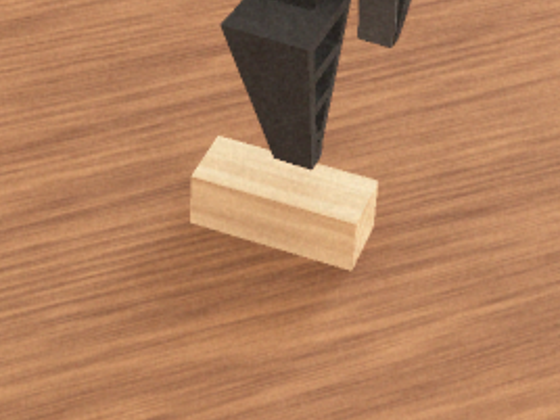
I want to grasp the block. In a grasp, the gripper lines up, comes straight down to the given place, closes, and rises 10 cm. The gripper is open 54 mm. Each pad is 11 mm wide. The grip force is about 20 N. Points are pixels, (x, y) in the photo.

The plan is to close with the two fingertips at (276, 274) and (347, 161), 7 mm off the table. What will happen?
It's held firmly, and lifts cleanly.
